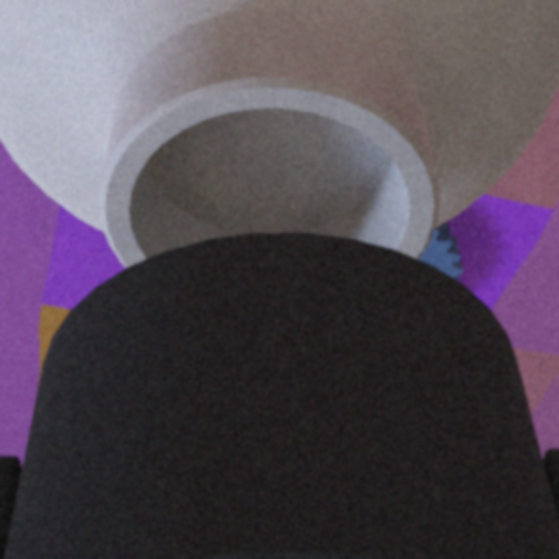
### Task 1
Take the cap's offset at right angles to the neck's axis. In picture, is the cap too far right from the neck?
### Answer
Yes
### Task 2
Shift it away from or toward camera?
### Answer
Away
